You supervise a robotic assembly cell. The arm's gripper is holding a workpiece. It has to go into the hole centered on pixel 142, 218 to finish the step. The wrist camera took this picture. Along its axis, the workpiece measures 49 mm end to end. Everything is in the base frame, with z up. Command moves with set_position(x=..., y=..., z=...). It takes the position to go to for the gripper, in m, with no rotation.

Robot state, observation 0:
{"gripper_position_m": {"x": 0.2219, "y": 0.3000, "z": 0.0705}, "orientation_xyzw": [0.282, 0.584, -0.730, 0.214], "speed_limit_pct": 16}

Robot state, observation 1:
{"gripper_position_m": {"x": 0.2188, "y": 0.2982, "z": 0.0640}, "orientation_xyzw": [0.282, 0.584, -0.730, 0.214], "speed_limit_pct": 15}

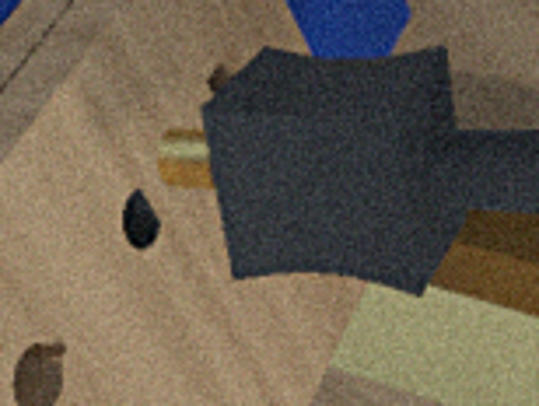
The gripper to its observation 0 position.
set_position(x=0.2219, y=0.3000, z=0.0705)
